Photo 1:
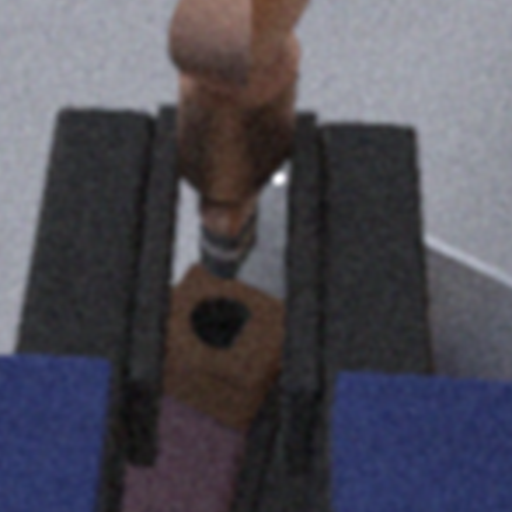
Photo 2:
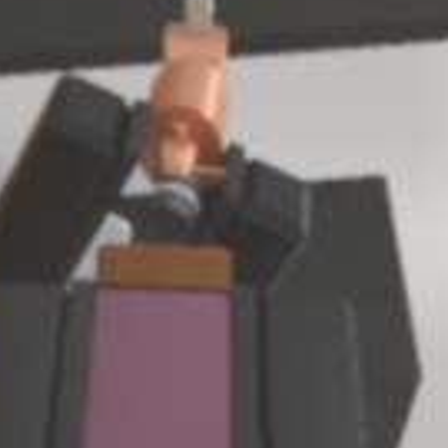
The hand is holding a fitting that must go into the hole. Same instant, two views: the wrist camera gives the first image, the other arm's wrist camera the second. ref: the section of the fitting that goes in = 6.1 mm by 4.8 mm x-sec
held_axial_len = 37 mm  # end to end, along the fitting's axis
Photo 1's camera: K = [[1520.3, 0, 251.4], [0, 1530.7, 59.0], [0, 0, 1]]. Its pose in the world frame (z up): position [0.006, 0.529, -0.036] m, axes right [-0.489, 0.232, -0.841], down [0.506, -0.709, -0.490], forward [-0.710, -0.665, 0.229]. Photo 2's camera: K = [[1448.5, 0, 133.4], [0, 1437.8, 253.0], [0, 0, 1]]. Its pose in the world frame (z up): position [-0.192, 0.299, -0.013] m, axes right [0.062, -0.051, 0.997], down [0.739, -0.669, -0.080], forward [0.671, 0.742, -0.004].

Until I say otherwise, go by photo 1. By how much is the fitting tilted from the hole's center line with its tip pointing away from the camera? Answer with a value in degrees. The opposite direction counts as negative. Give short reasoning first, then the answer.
If it were straight, the fitting would be seen about 43° from end-on
It's seen about 41° from end-on
Its tail end leans 43 - 41 = 2° towards the camera, so its tip points away from the camera
Answer: +2
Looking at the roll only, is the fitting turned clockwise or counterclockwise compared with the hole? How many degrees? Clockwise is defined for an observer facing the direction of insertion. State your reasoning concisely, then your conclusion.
Across its tip, its midline runs from [207, 249] to [252, 266]
Matched to the hole, that would run from [207, 249] to [252, 266]
So it's rolled about 0°
Answer: 0 deg
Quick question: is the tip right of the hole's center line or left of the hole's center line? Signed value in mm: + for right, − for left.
-0.7
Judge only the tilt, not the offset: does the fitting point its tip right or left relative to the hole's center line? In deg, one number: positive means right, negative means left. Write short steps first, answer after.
Tip at [229, 257]
30 mm back along its center line: [242, 20]
If it were straight, that would be at [279, 17]
The difference has a component of 35.9 px left
At about 11.89 px/mm, that's 35.9 / 11.89 = 3.0 mm
Its tail end leans asin(3.0 / 30) = 6° that way, so its tip points right
Answer: +6
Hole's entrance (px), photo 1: [222, 322]
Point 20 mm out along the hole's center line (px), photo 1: [251, 185]
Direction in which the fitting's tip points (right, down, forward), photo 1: [-0.05, 0.75, 0.67]
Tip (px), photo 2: [165, 229]
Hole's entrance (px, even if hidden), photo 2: [162, 290]
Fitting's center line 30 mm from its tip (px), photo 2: [192, 84]
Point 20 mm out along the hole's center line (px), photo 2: [168, 167]
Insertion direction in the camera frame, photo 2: [-0.05, 0.67, -0.74]
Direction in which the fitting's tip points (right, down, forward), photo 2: [-0.13, 0.62, -0.78]
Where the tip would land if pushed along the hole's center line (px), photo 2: [162, 306]
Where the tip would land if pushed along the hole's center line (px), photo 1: [213, 337]
